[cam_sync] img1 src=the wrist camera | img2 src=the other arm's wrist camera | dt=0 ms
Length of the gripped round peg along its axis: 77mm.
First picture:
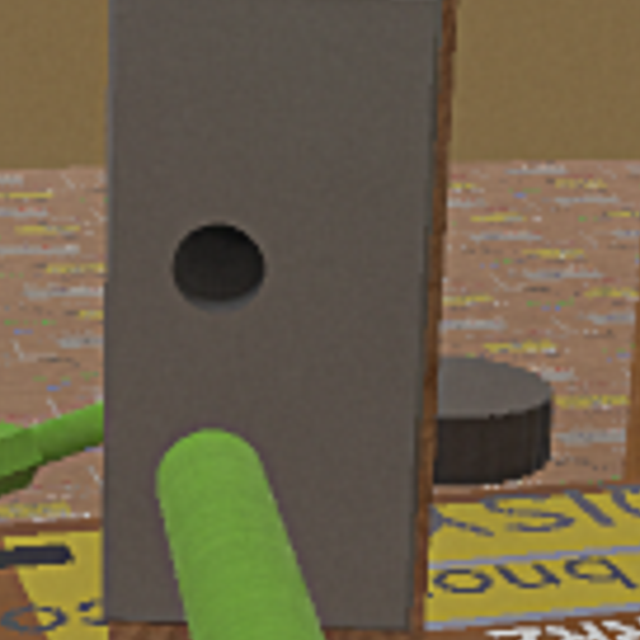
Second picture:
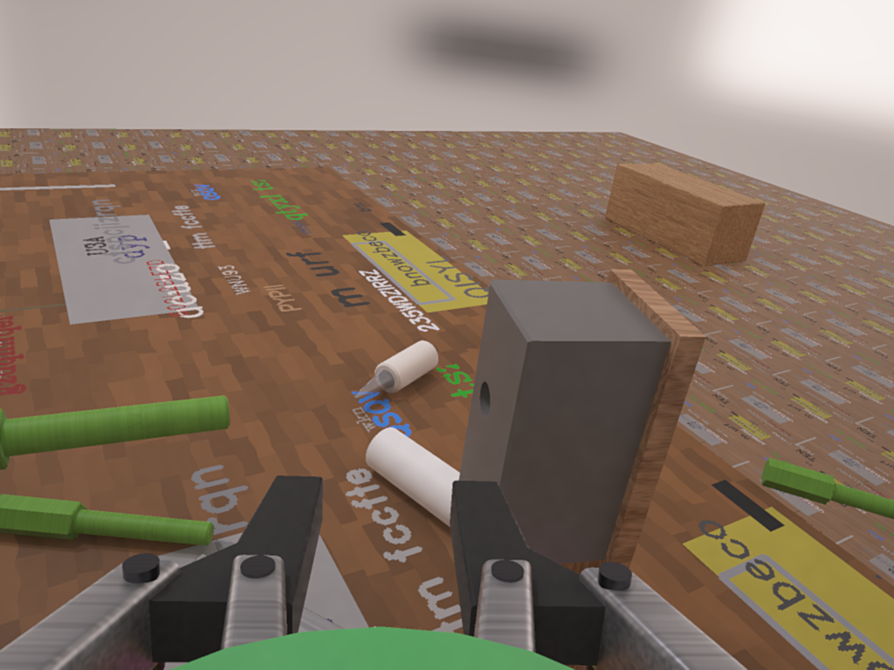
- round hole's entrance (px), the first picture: (218, 268)
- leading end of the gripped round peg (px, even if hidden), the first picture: (209, 477)
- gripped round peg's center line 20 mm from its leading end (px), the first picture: (237, 572)
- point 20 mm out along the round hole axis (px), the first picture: (205, 317)
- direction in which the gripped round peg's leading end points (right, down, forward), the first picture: [-0.24, -0.28, 0.93]
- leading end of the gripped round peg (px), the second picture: (228, 411)
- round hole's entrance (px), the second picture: (484, 399)
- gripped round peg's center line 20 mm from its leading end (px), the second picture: (141, 422)
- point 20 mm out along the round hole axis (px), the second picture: (414, 400)
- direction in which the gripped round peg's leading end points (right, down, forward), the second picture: [0.92, -0.08, 0.37]
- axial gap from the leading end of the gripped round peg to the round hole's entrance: 67.8 mm
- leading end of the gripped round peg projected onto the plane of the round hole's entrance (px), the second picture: (488, 406)
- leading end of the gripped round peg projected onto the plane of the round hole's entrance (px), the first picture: (253, 270)

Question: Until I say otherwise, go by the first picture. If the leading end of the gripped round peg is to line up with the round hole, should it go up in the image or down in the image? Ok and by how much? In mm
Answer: 0.2 mm up

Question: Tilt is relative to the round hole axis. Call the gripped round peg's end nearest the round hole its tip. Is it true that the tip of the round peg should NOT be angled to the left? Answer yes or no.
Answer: yes

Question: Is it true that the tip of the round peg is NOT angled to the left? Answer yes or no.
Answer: no

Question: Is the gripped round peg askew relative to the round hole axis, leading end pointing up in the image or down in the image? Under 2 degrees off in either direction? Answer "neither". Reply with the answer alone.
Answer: neither

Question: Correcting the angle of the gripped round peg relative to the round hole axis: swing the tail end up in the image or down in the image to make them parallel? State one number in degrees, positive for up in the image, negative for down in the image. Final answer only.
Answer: 1.1

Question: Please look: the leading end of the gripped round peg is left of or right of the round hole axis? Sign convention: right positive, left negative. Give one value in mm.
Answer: 3.7
